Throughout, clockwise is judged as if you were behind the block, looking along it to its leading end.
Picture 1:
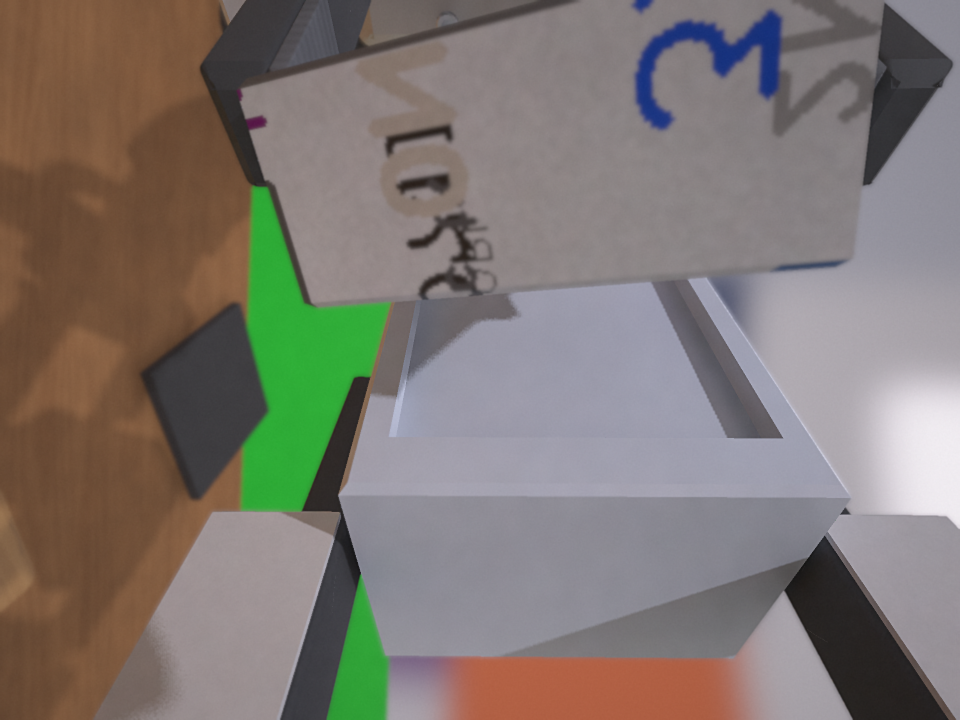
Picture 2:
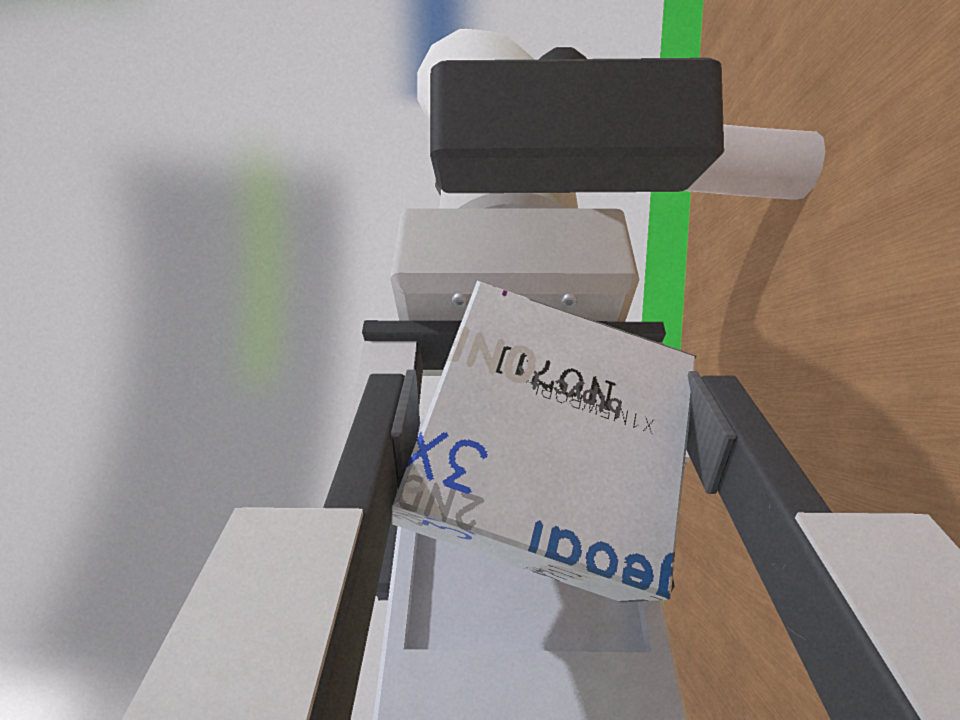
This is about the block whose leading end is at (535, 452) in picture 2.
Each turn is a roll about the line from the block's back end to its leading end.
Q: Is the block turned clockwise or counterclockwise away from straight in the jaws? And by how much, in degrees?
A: 16° clockwise
